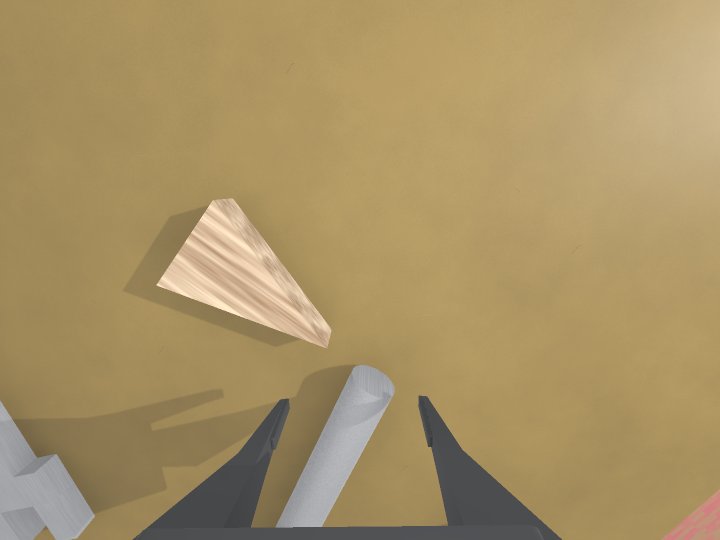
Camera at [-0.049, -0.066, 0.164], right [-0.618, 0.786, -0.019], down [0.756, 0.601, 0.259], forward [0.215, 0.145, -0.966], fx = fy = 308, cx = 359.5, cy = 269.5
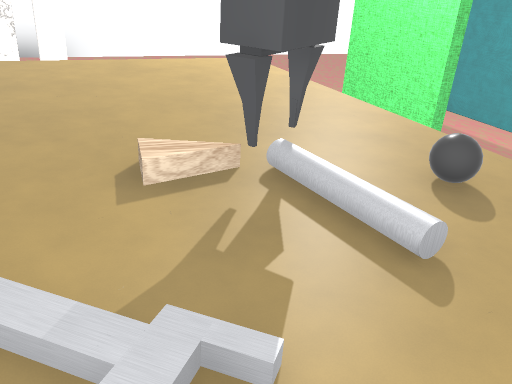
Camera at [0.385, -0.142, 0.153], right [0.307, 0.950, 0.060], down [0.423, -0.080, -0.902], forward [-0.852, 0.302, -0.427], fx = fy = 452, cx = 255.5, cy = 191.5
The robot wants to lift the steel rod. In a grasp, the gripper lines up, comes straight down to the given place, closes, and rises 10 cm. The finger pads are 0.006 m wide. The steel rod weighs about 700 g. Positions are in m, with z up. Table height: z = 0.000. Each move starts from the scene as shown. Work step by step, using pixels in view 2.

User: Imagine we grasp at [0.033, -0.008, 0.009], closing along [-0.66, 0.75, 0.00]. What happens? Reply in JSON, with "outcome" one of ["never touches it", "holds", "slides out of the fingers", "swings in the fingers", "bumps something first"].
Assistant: Open fingertips: [248, 168] and [284, 148]
Their height above the table: 0.009 m
Way in: clear.
The fingers overlap it by 0.015 m from their tips.
They meet a corner or a slope.
That's too steep for friction to hold.
Answer: {"outcome": "slides out of the fingers"}

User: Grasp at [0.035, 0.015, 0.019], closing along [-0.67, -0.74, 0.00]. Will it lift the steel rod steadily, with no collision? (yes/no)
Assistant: Open fingertips: [259, 140] and [328, 154]
Their height above the table: 0.019 m
Way in: clear.
The fingers overlap it by 0.007 m from their tips.
They meet a corner or a slope.
That's too steep for friction to hold.
Answer: no
